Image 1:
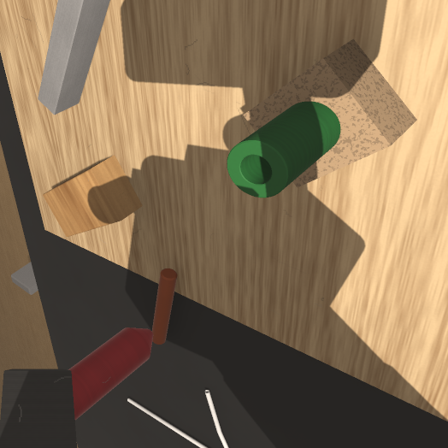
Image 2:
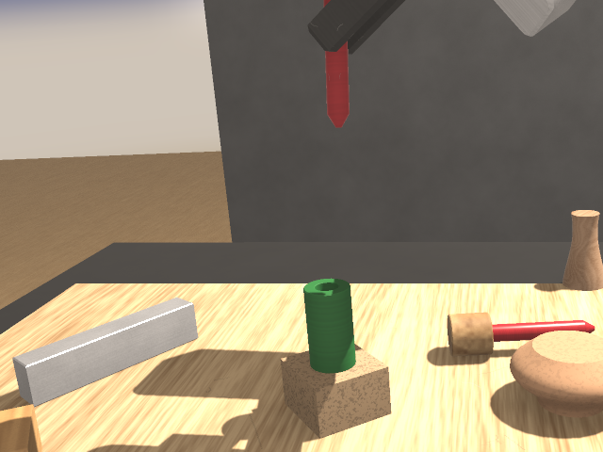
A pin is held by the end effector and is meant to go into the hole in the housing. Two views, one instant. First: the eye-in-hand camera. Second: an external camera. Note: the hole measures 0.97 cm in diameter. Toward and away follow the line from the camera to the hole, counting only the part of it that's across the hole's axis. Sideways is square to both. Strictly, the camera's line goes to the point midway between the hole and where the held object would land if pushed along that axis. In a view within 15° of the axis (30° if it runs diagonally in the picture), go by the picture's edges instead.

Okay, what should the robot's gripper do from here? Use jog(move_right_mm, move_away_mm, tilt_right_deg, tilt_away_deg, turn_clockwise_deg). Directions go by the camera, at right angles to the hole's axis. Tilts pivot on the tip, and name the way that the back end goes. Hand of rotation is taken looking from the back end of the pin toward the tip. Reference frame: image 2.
jog(-9.2, 10.8, -3, -7, 0)
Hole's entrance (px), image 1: (255, 170)
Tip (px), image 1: (149, 333)
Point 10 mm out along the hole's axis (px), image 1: (236, 184)
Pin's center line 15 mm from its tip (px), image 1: (103, 369)
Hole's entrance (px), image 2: (326, 286)
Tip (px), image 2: (338, 127)
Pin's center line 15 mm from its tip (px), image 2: (337, 85)
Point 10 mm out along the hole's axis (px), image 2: (324, 262)
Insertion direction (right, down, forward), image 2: [0.09, 0.96, 0.27]
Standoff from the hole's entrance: 64 mm
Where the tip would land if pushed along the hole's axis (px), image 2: (350, 294)
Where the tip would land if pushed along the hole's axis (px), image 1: (292, 204)
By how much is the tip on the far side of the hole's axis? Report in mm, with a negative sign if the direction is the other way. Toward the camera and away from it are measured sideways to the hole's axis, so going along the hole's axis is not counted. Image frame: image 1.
0
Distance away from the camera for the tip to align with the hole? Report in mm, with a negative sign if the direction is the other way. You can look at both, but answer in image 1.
0
